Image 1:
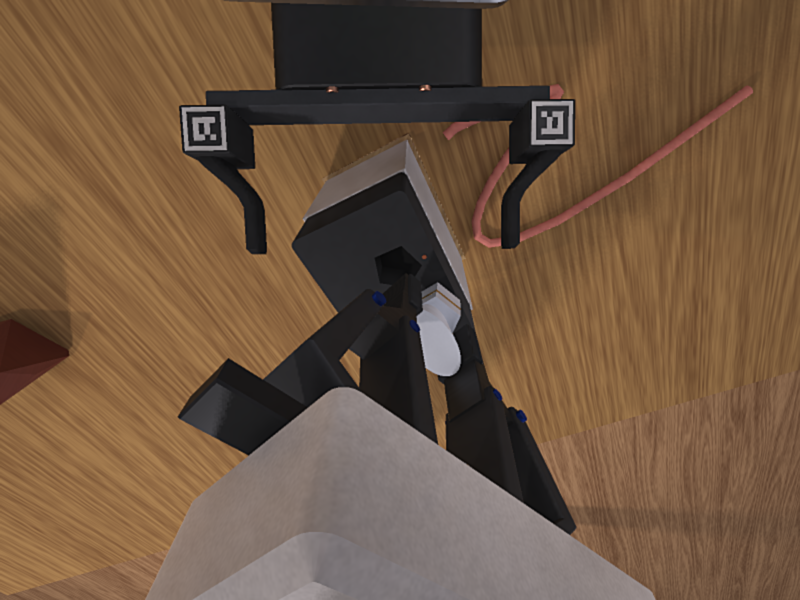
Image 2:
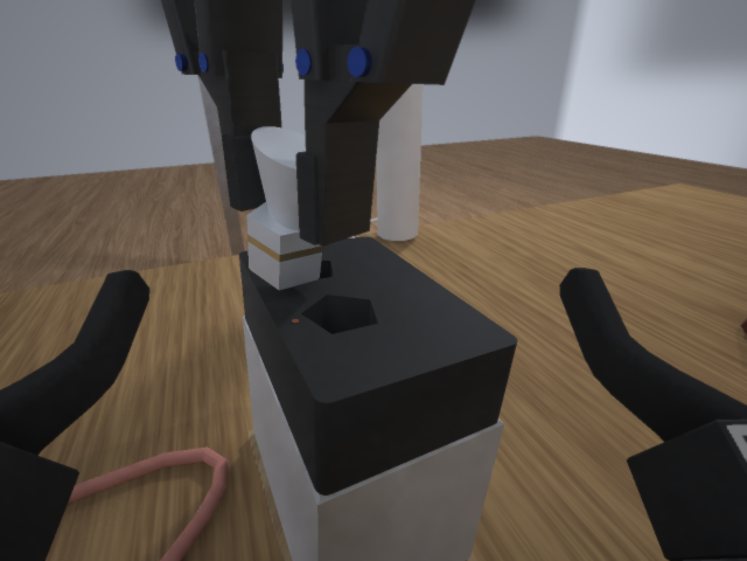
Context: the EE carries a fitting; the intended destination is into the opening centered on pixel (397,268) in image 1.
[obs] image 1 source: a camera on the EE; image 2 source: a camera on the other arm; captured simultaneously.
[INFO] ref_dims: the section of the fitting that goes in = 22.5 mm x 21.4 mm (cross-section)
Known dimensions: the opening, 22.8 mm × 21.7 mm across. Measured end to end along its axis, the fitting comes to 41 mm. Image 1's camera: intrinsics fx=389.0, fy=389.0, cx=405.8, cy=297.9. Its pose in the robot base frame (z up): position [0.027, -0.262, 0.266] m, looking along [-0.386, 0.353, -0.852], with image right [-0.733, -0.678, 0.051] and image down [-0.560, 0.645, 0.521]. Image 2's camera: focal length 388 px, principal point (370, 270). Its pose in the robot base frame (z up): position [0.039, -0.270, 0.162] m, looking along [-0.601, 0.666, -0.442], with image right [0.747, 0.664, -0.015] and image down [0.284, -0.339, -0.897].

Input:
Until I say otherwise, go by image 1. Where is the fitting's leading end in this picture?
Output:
(436, 304)
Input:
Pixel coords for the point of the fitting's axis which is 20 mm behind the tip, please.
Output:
(434, 321)
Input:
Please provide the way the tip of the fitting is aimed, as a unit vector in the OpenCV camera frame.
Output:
[0.12, -0.36, 0.93]
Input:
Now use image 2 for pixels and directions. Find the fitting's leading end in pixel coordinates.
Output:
(286, 268)
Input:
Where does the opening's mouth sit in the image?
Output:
(341, 312)
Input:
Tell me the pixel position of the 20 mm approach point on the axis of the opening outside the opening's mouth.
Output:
(343, 249)
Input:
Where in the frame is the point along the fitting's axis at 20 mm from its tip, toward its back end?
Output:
(288, 215)
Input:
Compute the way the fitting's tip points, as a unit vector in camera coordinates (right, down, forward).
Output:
[-0.16, 0.79, 0.59]
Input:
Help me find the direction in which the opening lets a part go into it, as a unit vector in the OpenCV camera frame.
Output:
[-0.05, 0.91, 0.41]
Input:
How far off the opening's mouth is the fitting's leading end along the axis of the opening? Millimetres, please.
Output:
5.9 mm
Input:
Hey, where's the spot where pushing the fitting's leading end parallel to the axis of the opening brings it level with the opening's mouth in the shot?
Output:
(287, 284)
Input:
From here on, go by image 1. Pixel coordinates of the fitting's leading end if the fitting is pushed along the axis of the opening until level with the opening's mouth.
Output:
(435, 298)
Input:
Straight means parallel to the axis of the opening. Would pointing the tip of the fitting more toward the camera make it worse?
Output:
No
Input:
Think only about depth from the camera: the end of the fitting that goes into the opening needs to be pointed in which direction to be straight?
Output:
Toward the camera
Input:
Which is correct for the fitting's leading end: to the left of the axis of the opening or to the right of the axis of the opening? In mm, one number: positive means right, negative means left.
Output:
18.5
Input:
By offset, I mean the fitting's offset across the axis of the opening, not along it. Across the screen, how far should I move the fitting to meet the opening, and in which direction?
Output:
18.5 mm to the left
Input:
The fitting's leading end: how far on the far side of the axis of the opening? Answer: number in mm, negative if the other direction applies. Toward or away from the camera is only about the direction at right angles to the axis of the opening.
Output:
17.2
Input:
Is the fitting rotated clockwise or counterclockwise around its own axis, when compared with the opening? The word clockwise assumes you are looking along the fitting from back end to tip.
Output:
Counterclockwise
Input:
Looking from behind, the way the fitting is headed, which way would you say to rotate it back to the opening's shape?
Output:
Clockwise.
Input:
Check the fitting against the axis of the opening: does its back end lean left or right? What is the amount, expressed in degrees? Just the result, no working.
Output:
Left, 5.7 deg
